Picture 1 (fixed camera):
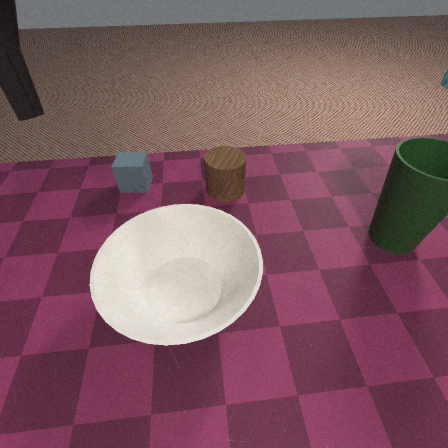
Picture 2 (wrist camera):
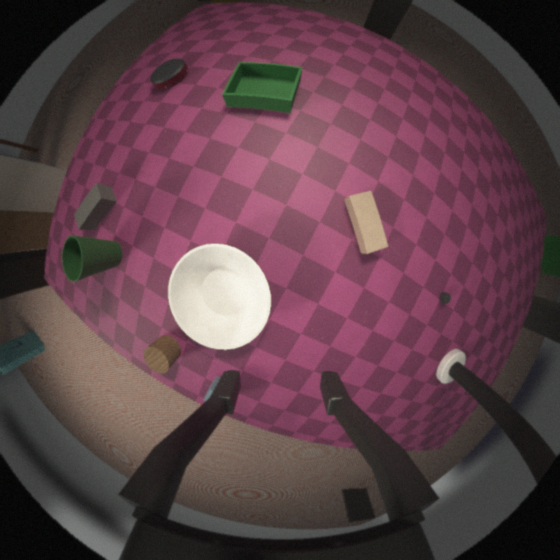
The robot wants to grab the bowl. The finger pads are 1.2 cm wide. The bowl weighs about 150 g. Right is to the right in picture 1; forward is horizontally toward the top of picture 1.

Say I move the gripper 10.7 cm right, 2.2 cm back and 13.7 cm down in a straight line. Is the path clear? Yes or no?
Yes
